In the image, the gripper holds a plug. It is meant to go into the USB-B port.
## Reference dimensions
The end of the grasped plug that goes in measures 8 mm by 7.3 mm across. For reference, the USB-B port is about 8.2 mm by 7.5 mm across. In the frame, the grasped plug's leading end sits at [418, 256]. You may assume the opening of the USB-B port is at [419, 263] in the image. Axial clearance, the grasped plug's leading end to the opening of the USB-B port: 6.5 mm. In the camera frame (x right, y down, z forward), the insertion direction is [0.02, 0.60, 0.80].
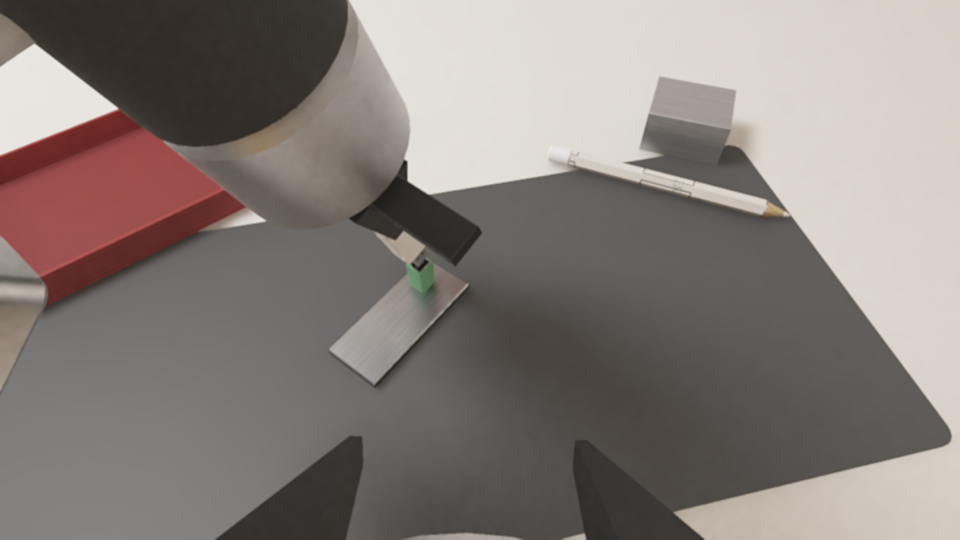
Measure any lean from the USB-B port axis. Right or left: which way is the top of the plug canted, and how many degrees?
Left, 15 degrees

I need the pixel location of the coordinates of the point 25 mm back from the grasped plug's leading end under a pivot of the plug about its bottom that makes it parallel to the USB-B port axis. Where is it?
[413, 224]

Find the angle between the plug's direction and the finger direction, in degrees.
0 deg

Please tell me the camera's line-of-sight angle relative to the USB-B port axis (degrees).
38 deg

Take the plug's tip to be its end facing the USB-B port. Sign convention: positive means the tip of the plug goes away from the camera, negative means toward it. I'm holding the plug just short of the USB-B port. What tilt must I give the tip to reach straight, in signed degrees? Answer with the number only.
-13

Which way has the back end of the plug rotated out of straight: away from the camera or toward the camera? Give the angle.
Toward the camera, 13°

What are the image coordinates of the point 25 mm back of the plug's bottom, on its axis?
[401, 236]

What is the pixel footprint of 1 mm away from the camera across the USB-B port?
1.5

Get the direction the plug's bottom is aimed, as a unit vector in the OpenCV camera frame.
[0.22, 0.36, 0.91]

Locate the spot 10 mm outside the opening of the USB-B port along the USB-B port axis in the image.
[417, 251]
